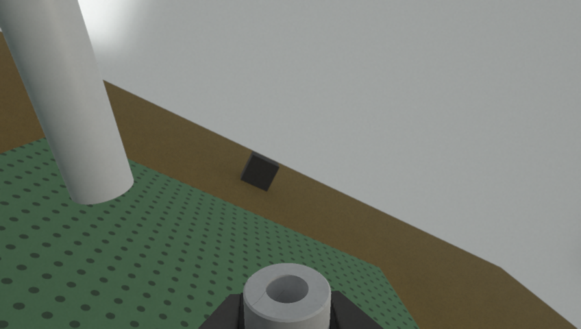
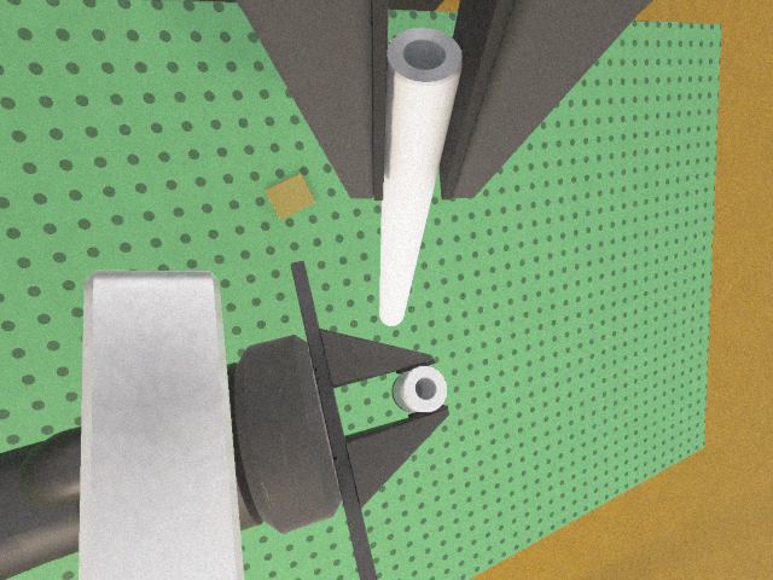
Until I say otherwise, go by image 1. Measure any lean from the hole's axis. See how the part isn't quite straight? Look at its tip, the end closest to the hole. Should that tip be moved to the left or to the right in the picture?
Left

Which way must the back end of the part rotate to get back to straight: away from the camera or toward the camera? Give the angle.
Away from the camera, 7°

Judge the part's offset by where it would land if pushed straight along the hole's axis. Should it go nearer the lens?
No

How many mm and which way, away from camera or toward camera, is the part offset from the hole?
8 mm toward the camera.

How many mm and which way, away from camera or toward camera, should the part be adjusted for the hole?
8 mm away from the camera.

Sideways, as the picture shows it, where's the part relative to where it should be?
Too far left

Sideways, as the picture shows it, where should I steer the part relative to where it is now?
Further right
